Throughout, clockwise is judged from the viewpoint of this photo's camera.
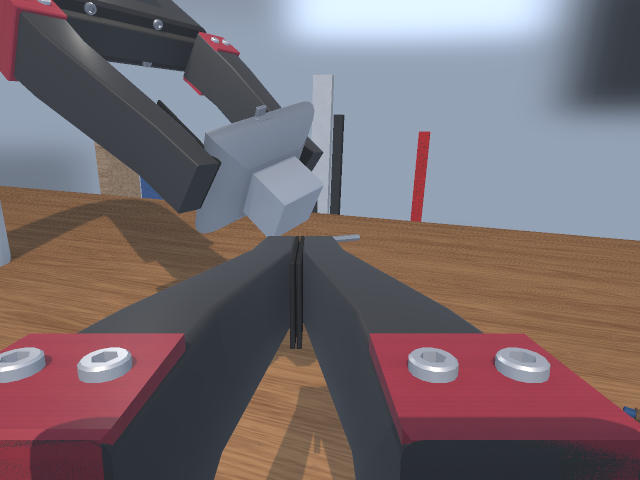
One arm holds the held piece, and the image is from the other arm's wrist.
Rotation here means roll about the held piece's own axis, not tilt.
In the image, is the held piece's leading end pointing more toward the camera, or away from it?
toward
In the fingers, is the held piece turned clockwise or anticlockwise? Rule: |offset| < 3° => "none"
anticlockwise
